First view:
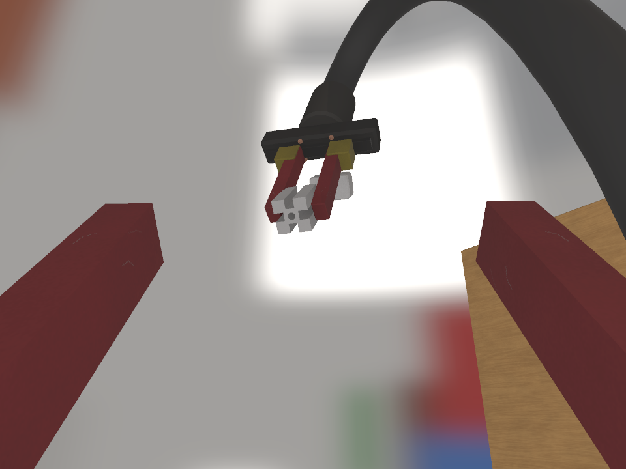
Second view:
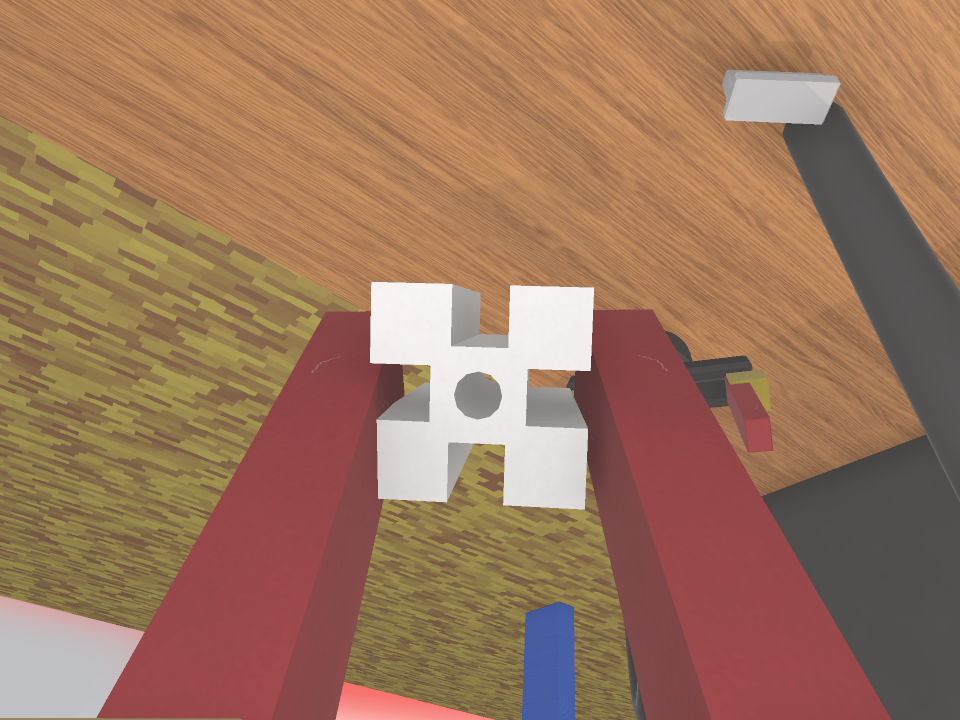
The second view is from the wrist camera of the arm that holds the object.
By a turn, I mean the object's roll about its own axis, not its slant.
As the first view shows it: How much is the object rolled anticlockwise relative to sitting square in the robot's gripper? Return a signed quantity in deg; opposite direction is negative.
2
